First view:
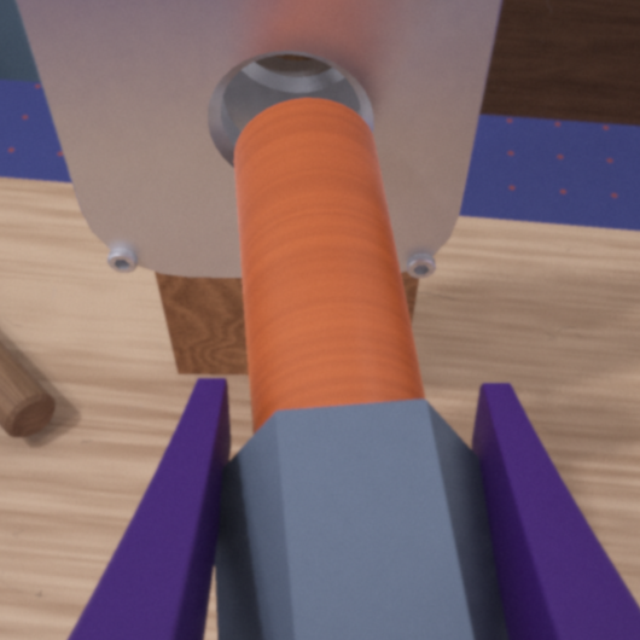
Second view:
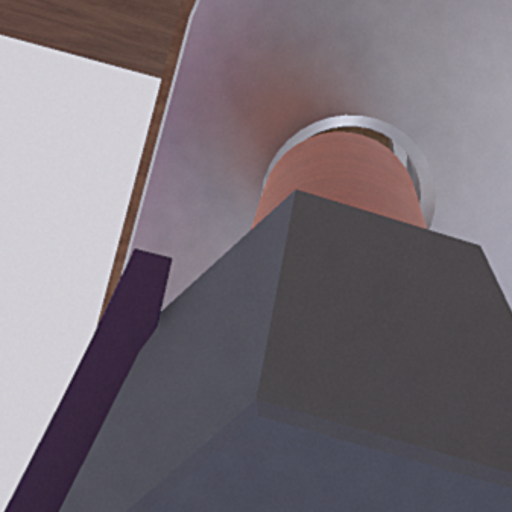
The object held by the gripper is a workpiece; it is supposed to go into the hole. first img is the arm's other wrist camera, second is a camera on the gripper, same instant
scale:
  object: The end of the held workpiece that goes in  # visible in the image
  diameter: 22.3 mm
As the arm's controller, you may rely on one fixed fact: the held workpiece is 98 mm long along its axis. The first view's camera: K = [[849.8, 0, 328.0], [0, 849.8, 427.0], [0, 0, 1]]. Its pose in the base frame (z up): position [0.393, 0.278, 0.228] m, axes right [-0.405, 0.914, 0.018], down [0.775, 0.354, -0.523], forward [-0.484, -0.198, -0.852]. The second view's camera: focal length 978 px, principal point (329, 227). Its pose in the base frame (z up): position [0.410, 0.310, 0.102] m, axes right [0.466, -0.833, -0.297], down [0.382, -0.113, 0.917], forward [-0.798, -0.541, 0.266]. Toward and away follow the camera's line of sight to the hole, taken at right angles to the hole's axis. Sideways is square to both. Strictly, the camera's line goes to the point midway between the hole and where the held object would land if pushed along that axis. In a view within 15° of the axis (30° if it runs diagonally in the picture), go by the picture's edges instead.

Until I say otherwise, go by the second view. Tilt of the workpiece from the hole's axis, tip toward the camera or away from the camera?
away
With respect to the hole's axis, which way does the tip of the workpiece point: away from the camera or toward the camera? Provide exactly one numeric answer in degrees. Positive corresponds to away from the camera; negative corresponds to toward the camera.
4
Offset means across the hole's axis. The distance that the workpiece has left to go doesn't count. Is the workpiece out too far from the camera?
No
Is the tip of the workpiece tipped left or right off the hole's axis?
right
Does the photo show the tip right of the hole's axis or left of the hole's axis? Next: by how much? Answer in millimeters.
left, 1.5 mm
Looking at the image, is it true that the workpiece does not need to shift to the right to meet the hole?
No
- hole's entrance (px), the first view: (290, 125)
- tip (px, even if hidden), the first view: (304, 149)
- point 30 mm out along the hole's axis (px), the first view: (284, 266)
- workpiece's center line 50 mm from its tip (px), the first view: (339, 417)
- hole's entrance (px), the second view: (348, 202)
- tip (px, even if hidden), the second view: (339, 205)
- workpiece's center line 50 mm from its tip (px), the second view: (338, 334)
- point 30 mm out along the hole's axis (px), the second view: (377, 272)
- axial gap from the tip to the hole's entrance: 5.1 mm
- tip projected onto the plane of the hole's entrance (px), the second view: (335, 195)
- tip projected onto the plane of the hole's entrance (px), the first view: (304, 128)
